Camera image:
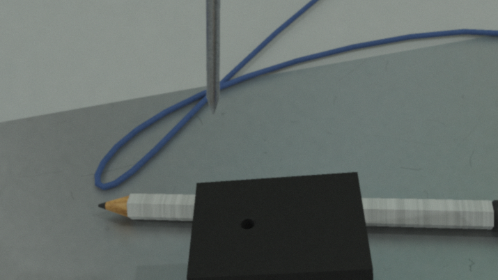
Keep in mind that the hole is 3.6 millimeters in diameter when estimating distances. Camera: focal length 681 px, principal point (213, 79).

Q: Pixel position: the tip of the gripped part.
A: (213, 113)
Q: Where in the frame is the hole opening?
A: (247, 222)
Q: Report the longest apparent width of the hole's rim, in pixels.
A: 14
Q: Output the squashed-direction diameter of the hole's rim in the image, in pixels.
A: 10
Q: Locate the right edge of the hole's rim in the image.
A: (254, 221)
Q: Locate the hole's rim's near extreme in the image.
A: (248, 228)
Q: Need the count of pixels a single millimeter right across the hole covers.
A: 3.9
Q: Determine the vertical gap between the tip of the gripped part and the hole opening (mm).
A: 43.1
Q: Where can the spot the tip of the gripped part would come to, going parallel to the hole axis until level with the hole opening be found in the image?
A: (239, 247)
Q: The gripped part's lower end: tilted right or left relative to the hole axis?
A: Left
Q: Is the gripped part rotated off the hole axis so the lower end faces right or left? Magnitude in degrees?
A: 9° left
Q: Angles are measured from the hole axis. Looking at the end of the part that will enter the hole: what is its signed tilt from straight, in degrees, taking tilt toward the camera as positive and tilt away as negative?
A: 4°
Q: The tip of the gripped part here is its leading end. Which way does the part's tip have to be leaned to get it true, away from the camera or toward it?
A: Away
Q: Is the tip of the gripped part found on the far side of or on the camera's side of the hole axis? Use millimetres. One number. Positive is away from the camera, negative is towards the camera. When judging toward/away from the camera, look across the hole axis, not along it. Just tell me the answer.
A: -7.4
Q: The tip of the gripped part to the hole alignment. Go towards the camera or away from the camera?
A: Away
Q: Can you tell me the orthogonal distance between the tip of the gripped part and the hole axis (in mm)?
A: 8.0
